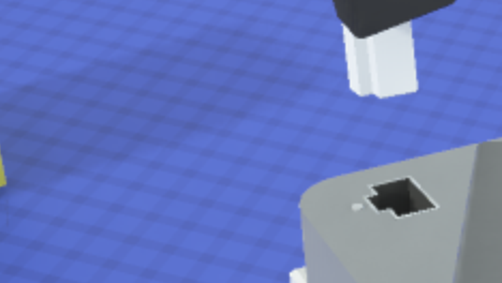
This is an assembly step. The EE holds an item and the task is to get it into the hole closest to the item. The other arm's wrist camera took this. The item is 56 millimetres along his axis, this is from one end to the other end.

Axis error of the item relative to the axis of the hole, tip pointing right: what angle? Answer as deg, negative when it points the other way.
3
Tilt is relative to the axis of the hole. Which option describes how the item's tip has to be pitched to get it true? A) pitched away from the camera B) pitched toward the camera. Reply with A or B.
A
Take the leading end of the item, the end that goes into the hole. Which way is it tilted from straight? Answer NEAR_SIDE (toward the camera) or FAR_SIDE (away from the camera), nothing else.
NEAR_SIDE
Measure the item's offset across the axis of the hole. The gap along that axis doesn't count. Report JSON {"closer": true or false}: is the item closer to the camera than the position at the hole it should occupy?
{"closer": true}
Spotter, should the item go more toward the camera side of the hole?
No
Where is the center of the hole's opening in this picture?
(403,196)
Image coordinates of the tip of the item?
(386,87)
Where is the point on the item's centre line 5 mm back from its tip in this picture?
(383,58)
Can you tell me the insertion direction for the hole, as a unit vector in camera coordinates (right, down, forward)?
[0.00, 0.87, 0.50]
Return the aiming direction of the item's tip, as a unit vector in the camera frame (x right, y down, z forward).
[0.07, 0.93, 0.37]
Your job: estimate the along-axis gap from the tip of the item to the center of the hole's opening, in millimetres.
22.6
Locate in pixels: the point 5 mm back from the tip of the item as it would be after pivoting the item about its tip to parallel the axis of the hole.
(385,59)
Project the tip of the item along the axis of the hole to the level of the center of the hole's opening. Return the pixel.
(393,205)
